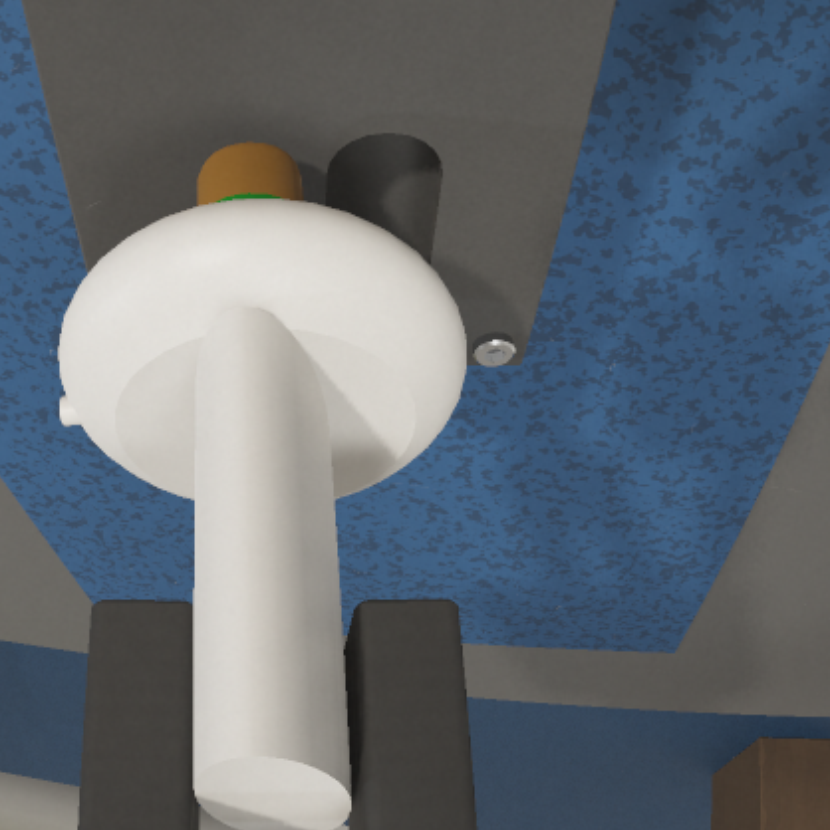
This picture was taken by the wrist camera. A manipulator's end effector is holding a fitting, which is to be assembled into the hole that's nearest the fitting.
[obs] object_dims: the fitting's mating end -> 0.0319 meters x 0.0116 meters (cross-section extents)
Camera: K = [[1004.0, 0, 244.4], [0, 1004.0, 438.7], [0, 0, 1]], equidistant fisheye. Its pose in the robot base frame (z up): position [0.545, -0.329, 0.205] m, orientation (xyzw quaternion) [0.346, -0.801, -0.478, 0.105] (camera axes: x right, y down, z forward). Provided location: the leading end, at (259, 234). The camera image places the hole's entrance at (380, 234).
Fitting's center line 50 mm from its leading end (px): (272, 632)
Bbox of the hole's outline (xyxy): [324, 134, 441, 318]
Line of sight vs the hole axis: 46 degrees
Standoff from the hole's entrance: 5.9 mm
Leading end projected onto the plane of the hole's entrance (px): (259, 200)
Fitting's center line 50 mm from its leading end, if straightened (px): (263, 627)
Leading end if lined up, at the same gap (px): (384, 268)
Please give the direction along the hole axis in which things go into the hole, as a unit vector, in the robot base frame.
[0.12, 0.11, -0.99]
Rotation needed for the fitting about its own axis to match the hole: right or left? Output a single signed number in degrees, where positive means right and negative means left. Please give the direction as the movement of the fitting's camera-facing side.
4
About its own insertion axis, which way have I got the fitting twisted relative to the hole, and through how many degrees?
Counterclockwise, through 4 degrees.
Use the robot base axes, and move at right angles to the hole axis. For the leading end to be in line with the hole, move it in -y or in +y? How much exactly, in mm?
-y, 5.9 mm
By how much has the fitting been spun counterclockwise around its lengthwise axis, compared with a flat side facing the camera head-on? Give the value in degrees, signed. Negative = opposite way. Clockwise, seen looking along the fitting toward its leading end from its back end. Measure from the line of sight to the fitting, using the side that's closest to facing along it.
5
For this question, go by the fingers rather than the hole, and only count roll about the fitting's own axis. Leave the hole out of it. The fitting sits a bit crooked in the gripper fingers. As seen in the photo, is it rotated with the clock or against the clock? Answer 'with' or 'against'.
against
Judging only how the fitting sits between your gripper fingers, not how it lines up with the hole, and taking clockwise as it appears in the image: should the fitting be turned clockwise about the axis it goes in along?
Yes
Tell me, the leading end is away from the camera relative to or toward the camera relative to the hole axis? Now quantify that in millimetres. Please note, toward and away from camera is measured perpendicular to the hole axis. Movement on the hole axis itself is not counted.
Toward, 7.5 mm
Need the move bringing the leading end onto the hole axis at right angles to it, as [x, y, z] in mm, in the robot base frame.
[-15.6, -5.9, -2.5]
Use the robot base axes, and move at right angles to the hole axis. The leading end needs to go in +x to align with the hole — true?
No
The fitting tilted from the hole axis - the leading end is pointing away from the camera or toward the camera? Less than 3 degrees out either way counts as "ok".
ok
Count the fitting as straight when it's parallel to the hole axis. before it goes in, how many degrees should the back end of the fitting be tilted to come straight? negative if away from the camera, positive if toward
+2°
